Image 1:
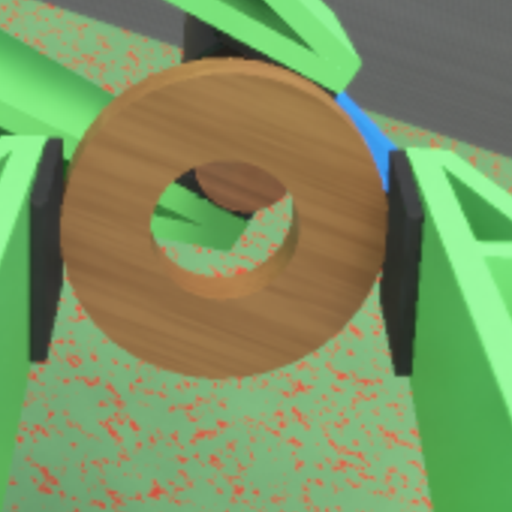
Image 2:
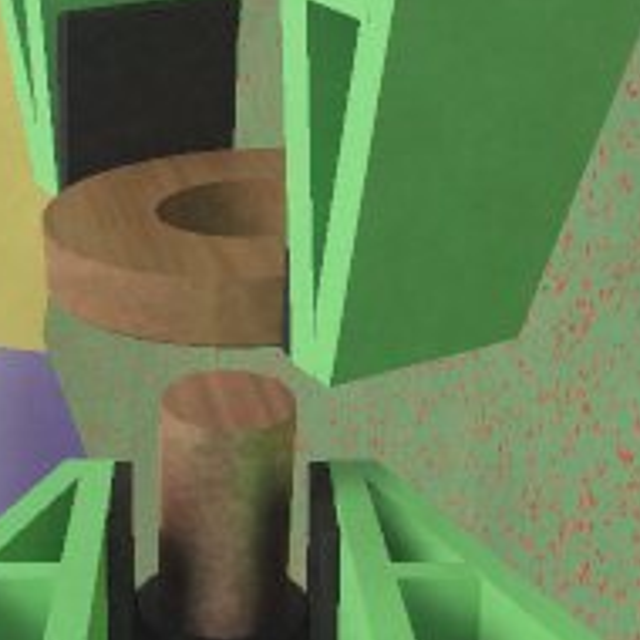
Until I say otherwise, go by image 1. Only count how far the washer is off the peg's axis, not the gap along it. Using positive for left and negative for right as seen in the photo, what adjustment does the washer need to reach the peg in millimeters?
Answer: -2.8 mm

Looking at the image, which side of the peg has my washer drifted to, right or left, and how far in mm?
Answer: Left, 2.8 mm

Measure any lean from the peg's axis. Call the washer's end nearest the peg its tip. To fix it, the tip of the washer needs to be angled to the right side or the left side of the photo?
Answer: It needs to be angled to the right side.
